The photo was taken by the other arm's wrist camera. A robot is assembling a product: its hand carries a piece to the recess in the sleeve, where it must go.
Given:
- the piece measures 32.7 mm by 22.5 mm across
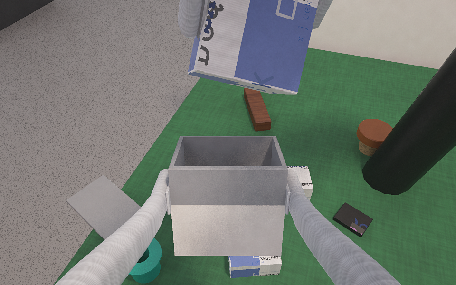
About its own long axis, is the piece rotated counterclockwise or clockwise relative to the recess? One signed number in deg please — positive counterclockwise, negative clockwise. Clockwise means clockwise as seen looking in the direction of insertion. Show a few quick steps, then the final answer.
Across its leading end, its midline runs from [191, 72] to [283, 94]
Matched to the recess, that would run from [191, 73] to [286, 94]
So it's rolled about 12° counterclockwise
So: 12

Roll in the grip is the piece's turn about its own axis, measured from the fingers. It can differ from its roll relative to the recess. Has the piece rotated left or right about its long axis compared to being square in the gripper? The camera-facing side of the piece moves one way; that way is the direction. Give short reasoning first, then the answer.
Across its leading end, its midline runs from [191, 72] to [283, 94]
Square in the fingers, that would run from [192, 72] to [280, 94]
So it's rolled about 8° left
So: left

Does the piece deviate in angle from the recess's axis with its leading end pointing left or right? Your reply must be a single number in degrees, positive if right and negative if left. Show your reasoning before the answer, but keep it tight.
Leading end at [238, 83]
20 mm back along its center line: [251, 23]
If it were straight, that would be at [239, 20]
The difference has a component of 12.7 px right
At about 3.11 px/mm, that's 12.7 / 3.11 = 4.1 mm
Its back end leans asin(4.1 / 20) = 12° that way, so its leading end points left
So: -12

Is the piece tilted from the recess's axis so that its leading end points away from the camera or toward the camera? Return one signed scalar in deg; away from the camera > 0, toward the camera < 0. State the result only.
-17

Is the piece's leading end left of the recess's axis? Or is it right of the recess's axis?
right

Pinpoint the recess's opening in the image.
[227, 150]

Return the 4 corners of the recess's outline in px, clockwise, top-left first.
[183, 137], [272, 137], [282, 166], [173, 166]

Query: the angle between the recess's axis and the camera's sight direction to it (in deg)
66°

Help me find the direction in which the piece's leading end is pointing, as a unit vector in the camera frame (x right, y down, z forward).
[-0.21, 0.97, 0.10]

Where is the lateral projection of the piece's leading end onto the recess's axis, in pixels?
[227, 84]

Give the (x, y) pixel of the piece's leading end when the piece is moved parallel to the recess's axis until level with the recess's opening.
[238, 148]
